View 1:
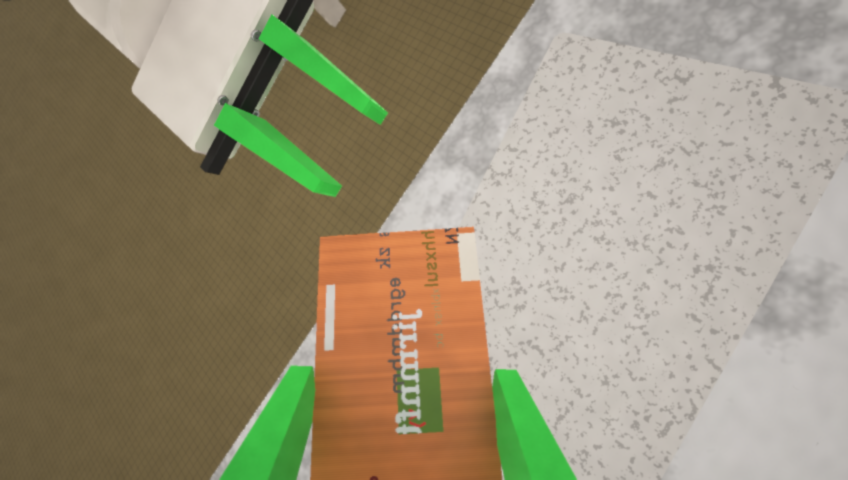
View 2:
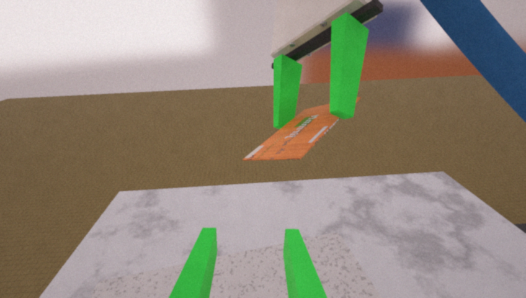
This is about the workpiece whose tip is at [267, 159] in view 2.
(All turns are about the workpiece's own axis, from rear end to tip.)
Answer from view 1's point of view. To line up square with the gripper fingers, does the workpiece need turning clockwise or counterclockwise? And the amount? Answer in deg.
5° clockwise

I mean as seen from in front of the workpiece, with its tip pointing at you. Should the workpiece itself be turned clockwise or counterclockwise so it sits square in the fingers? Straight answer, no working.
Counterclockwise
